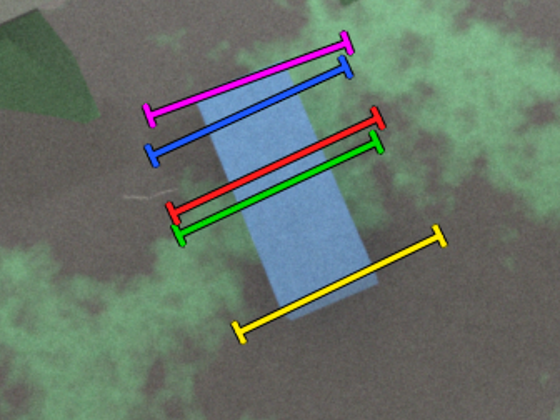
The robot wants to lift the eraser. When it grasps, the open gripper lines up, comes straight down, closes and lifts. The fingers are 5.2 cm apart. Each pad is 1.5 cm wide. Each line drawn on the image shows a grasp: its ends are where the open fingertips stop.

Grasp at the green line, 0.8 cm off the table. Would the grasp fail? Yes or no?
No
